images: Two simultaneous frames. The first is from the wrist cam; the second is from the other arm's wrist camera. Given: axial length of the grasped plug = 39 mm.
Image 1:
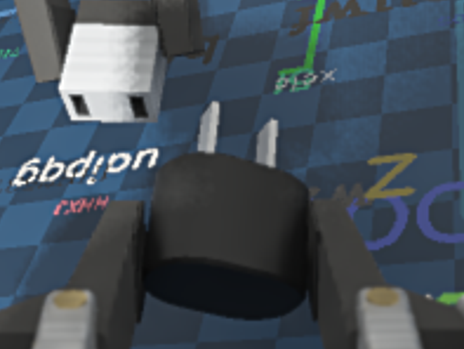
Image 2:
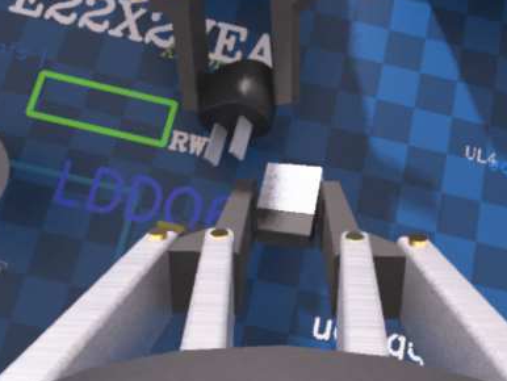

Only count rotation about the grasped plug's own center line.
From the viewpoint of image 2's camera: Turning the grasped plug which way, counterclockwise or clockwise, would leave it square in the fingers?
Clockwise
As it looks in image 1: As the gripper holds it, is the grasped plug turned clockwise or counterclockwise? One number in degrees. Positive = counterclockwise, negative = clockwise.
-22
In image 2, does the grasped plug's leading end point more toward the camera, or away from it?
Toward
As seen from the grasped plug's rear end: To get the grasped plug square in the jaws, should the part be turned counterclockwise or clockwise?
Counterclockwise
